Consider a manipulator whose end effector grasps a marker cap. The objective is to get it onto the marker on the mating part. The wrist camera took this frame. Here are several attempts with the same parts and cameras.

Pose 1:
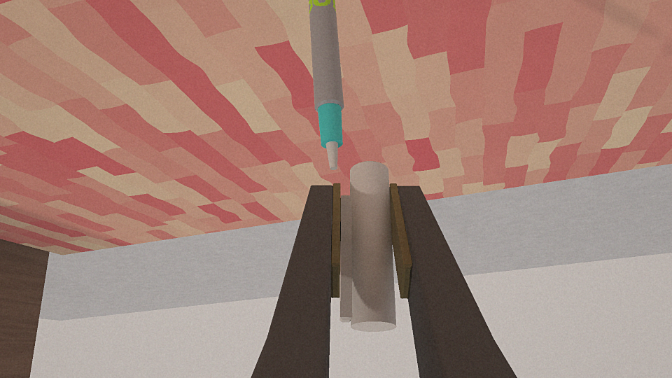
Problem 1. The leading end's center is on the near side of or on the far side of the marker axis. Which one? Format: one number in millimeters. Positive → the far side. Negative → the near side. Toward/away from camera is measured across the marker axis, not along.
+1

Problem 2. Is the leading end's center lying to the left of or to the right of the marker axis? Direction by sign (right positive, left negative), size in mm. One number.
+9

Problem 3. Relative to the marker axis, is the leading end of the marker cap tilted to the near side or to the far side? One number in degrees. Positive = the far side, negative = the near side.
+7.8

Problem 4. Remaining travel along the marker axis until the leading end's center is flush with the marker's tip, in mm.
1 mm

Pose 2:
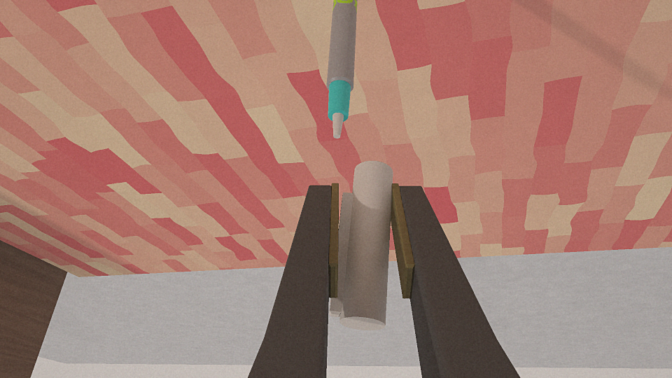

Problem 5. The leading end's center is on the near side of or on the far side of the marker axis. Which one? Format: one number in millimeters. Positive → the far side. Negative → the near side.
-1

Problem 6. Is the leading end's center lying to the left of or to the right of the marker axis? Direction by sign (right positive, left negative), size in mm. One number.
+10

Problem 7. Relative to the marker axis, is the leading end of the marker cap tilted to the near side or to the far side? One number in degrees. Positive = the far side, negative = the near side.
+1.4

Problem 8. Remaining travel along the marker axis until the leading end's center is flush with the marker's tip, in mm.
11 mm
